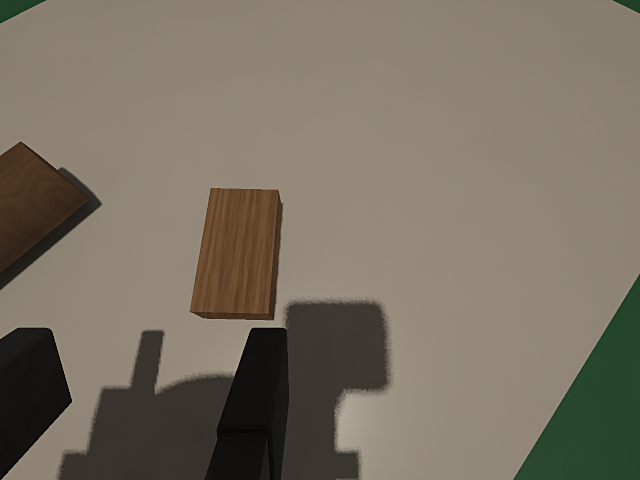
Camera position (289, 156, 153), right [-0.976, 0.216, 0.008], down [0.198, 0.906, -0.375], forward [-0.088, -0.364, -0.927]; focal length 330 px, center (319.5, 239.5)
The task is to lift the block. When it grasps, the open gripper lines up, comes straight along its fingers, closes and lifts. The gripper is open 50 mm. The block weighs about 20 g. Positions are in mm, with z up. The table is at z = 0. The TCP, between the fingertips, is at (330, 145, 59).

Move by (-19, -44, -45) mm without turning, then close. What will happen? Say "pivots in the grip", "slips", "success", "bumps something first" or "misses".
success

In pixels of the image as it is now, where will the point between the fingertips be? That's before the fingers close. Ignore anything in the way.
(244, 255)

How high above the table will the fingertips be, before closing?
14 mm
